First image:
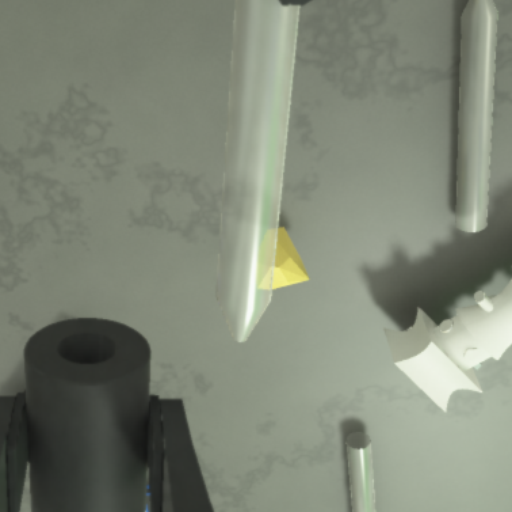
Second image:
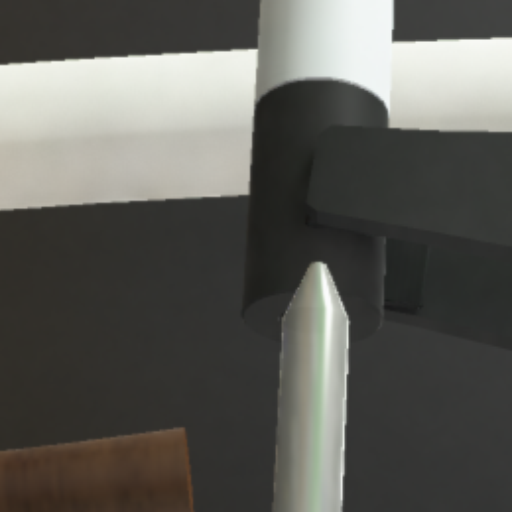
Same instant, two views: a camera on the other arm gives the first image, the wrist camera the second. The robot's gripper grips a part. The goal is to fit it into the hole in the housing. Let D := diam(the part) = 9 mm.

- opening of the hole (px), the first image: (87, 348)
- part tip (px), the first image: (239, 338)
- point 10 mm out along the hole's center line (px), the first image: (86, 297)
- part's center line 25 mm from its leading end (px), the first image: (251, 201)
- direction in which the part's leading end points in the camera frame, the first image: [0.03, 0.89, 0.45]
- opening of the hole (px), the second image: (311, 320)
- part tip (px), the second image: (318, 265)
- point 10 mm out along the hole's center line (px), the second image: (309, 380)
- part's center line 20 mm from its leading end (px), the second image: (312, 403)
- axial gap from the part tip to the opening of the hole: 3.1 mm
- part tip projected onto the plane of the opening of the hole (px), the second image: (319, 244)
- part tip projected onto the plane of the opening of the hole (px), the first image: (238, 354)

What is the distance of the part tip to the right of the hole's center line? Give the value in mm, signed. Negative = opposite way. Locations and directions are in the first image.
26.0

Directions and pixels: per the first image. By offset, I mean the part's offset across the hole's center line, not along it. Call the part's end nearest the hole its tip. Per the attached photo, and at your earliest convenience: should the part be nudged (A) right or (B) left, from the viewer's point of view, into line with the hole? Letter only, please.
B
